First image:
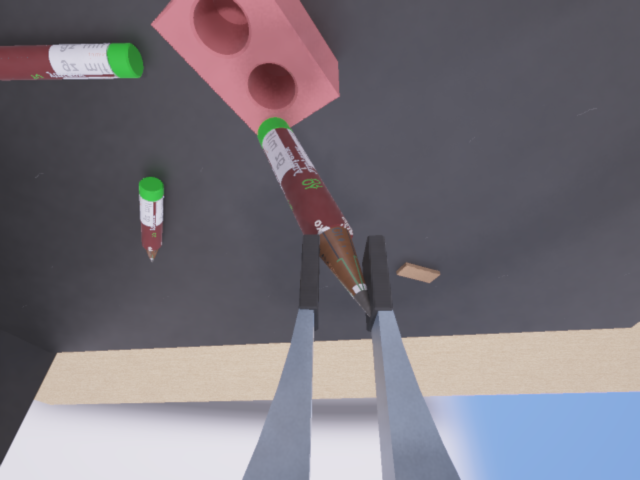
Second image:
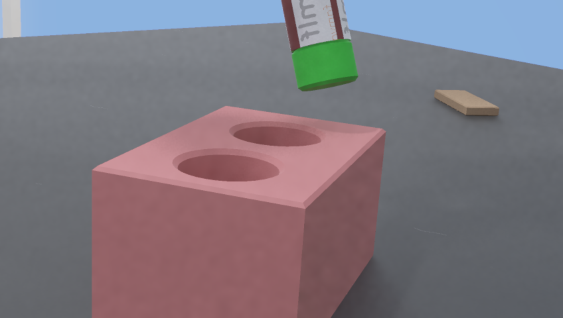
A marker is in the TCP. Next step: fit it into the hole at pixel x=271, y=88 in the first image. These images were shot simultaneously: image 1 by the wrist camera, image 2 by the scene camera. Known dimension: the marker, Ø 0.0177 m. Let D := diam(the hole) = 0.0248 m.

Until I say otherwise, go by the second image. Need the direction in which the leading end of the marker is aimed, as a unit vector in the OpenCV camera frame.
[0.19, 0.98, 0.00]

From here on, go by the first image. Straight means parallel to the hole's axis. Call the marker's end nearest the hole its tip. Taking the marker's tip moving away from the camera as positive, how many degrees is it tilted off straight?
9°

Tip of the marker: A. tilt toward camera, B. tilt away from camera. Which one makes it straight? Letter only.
A

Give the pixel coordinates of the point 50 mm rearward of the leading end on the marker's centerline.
(303, 188)

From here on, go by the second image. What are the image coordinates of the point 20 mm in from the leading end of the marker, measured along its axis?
(315, 18)

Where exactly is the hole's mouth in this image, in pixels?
(277, 133)

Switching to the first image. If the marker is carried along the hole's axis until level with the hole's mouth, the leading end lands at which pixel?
(275, 118)

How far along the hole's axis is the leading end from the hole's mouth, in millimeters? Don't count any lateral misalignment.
12.4 mm

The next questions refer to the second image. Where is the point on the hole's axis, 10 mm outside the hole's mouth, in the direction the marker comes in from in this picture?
(279, 98)

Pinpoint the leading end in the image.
(328, 85)

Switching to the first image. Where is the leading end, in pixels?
(273, 131)

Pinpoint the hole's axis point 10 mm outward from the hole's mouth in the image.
(269, 98)

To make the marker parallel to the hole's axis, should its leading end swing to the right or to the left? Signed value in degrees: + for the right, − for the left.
20

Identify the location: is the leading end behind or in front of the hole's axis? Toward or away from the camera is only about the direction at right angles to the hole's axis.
behind

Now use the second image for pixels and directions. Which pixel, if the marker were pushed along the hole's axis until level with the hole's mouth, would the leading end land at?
(325, 127)
